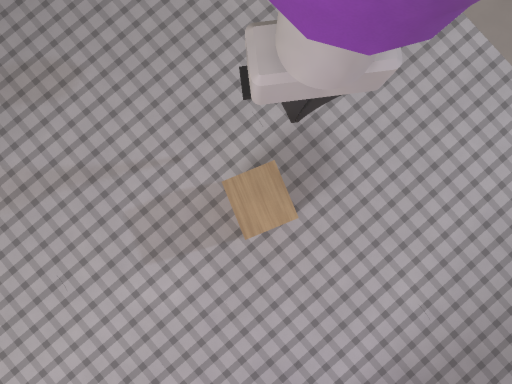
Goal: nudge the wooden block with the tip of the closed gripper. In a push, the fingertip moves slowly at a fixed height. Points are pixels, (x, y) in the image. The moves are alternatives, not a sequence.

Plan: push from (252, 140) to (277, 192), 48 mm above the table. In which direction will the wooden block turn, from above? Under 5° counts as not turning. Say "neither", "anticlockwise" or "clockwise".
clockwise

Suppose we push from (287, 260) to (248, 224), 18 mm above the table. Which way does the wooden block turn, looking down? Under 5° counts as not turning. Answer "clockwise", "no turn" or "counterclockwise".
clockwise

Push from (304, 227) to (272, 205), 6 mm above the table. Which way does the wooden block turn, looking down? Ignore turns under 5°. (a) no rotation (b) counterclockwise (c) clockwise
b

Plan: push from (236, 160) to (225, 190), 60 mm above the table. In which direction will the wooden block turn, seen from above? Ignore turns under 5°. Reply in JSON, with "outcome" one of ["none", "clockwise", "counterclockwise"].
{"outcome": "counterclockwise"}

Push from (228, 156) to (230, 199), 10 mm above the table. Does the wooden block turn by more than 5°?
Yes

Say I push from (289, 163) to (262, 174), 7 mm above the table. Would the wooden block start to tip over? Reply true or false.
false
